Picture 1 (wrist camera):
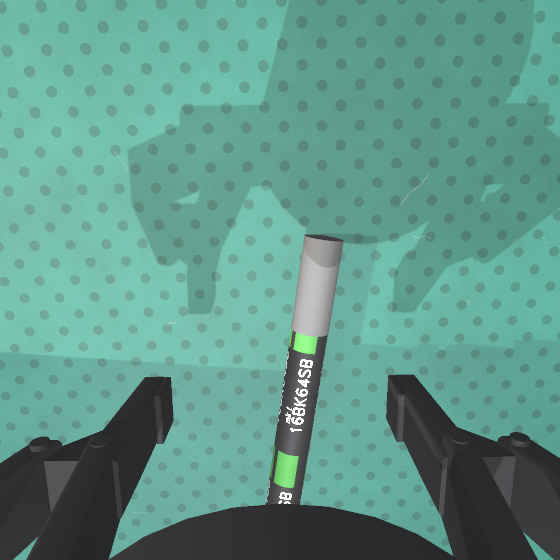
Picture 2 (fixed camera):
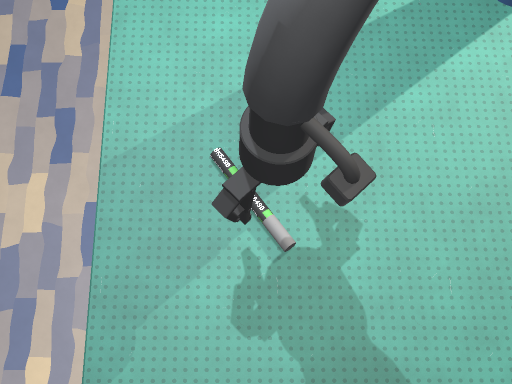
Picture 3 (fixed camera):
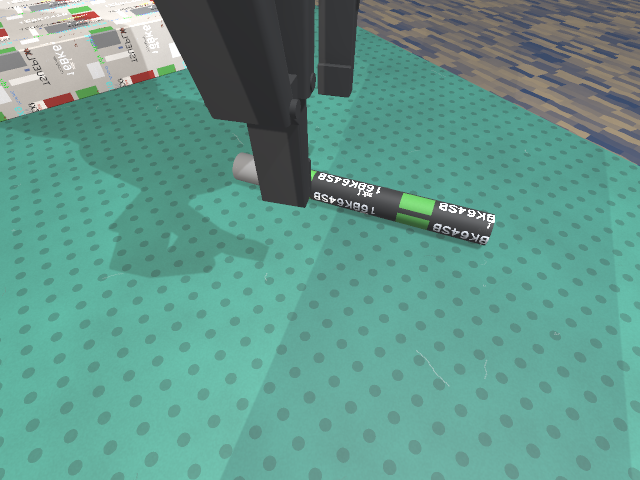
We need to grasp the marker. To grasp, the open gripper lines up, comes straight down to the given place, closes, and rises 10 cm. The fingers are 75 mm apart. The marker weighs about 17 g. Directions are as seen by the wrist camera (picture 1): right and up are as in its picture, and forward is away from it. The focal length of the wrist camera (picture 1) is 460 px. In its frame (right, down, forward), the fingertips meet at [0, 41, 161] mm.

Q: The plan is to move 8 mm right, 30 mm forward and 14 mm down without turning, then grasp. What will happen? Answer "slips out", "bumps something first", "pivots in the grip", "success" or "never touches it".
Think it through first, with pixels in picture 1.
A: Open fingertips: [209, 412] and [389, 410]
Their height above the table: 21 mm
Way in: clear.
Between the pads: nothing. They close 5 mm short of it.
Answer: never touches it

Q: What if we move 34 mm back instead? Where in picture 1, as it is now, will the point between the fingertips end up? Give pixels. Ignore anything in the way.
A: [279, 428]

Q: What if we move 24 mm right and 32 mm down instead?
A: [347, 489]

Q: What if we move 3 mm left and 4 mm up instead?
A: [271, 385]

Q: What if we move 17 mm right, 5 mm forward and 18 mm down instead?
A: [326, 445]

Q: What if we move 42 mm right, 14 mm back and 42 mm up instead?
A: [411, 276]

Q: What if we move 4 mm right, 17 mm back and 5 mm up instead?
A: [292, 396]

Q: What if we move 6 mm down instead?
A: [279, 415]
